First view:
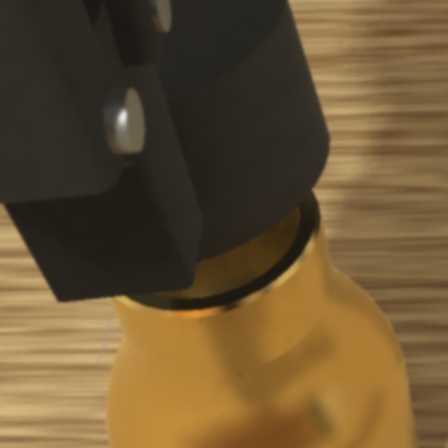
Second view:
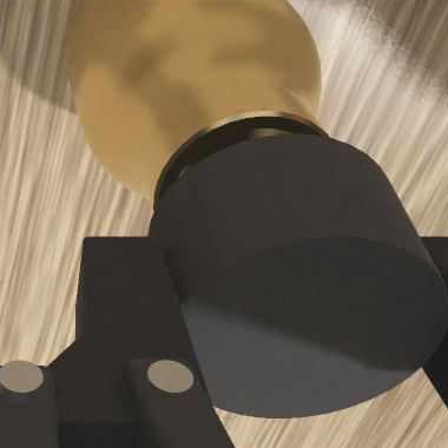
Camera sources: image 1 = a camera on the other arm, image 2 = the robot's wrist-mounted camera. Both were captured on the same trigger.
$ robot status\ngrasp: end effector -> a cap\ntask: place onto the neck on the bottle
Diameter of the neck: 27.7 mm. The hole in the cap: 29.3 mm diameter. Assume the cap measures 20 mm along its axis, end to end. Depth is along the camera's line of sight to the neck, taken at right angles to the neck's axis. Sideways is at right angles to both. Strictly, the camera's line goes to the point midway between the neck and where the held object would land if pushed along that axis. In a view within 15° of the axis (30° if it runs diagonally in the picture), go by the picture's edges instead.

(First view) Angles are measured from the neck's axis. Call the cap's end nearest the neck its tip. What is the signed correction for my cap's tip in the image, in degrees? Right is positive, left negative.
-5°
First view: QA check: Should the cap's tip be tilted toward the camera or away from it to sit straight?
The tip should be tilted 4° away from the camera.
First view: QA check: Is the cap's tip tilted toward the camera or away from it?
The tip is tilted 4° toward the camera.
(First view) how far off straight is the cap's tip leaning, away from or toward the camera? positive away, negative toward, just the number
-4°
